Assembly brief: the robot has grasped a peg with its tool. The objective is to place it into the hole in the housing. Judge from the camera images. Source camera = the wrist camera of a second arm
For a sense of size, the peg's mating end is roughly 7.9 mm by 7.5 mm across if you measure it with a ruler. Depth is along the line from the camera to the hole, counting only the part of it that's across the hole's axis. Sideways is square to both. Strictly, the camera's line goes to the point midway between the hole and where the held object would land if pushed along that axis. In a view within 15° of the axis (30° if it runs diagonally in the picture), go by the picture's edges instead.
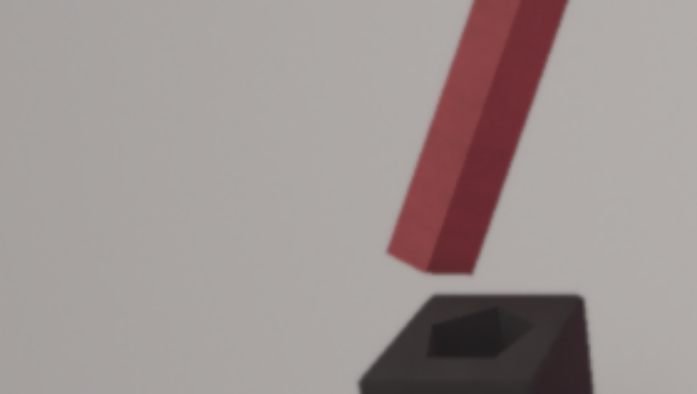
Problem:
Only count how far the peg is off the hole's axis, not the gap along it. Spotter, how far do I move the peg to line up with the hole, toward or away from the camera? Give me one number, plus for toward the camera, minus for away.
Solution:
+13 mm
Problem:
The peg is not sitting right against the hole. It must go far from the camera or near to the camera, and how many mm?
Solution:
Near to the camera, by 13 mm.
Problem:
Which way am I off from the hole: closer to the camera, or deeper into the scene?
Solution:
Deeper into the scene.
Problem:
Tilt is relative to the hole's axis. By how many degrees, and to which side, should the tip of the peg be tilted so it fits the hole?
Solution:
24° to the right
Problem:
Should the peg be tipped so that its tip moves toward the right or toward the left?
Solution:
Its tip should move toward the right.
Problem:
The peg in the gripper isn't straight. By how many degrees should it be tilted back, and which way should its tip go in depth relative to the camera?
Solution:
5°, tip away from the camera
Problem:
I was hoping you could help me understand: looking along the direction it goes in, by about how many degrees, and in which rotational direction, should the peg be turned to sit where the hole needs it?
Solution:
22° counterclockwise
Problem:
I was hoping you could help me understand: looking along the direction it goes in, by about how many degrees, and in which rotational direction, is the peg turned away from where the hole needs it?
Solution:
22° clockwise
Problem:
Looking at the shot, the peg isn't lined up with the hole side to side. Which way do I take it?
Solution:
Right
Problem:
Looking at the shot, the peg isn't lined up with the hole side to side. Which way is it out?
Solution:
Left
